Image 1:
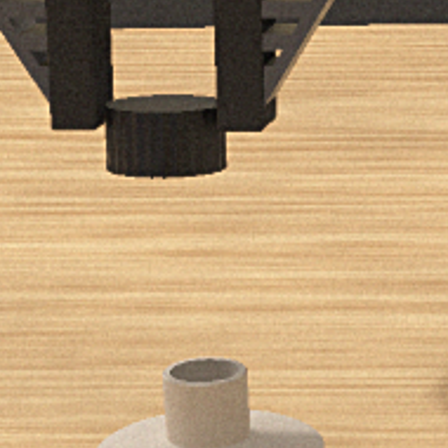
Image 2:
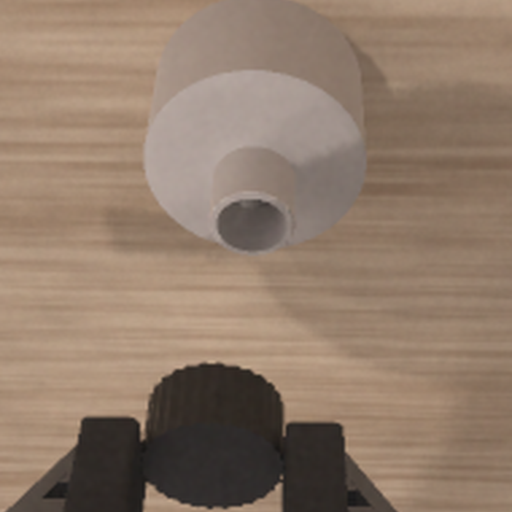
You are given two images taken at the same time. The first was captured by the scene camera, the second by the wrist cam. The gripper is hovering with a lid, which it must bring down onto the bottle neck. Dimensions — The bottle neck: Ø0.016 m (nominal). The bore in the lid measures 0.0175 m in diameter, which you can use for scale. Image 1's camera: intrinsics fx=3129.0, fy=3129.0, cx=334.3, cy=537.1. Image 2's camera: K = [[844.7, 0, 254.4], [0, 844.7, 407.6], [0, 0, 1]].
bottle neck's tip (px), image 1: (204, 370)
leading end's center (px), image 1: (166, 168)
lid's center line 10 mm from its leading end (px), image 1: (165, 113)
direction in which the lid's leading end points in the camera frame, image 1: [0.01, 0.96, 0.28]
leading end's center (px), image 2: (216, 409)
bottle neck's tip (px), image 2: (251, 226)
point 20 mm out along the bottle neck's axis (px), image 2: (247, 307)
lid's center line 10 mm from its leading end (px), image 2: (213, 458)
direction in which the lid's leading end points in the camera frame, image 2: [0.02, -0.76, 0.65]
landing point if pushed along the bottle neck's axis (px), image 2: (229, 234)
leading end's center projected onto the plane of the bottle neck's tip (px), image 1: (180, 374)
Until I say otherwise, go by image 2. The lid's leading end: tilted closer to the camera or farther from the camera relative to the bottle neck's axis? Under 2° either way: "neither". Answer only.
farther
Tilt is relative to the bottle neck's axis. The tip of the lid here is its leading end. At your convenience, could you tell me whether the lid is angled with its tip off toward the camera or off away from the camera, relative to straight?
Away
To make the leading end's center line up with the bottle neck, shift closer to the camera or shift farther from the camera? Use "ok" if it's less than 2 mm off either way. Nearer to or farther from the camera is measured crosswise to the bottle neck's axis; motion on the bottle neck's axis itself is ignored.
closer
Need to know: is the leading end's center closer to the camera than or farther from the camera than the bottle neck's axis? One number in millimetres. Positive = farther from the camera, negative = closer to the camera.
2.6
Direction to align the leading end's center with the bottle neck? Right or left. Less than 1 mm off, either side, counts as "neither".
right
